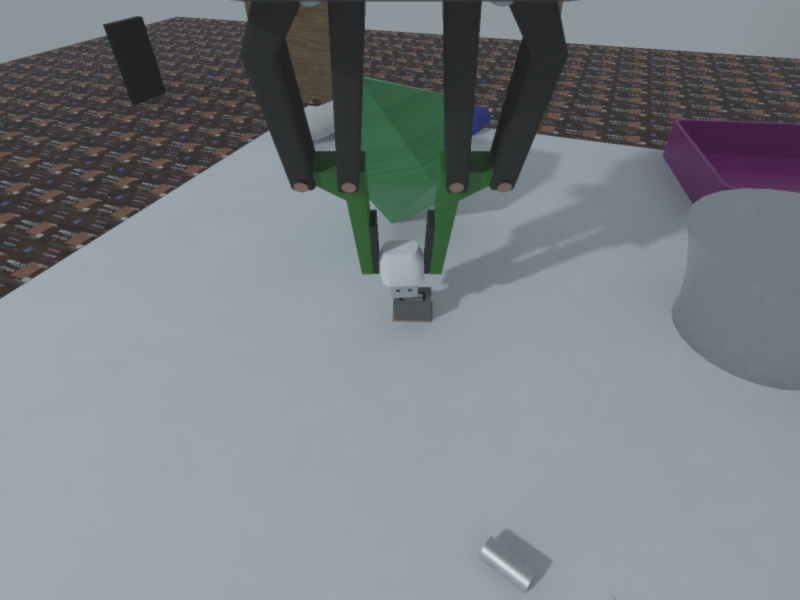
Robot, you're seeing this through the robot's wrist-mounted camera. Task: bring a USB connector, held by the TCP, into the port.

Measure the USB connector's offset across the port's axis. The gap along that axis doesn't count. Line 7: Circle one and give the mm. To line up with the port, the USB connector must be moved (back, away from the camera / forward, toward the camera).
Back, away from the camera, 2 mm
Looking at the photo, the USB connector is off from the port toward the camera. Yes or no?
Yes
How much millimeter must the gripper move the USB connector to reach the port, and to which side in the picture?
3 mm to the right
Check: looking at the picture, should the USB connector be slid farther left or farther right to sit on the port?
Farther right
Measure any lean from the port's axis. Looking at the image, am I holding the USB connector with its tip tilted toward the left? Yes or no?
No
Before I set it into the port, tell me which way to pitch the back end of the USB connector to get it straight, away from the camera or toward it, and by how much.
Toward the camera by 4.0°
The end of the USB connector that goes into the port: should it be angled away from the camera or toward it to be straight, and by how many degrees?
Away from the camera, 4.0°
